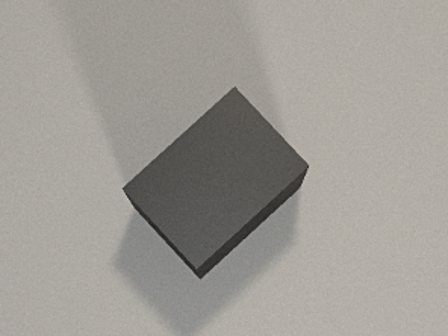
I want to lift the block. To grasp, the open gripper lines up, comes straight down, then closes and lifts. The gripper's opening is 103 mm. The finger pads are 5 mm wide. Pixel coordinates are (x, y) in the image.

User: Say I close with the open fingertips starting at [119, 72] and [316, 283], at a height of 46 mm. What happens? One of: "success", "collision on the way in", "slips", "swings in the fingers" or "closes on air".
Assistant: success
